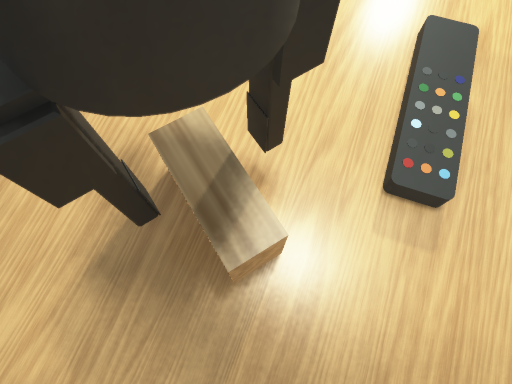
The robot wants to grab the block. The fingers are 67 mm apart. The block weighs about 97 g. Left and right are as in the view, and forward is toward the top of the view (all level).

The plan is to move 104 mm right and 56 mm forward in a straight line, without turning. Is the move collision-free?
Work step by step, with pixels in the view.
Path of the gripper's tip: (206, 170) to (378, 89)
Height above the table: 45 mm to 45 mm
After 16 mm, a finger hits the block at (186, 198).
Answer: No
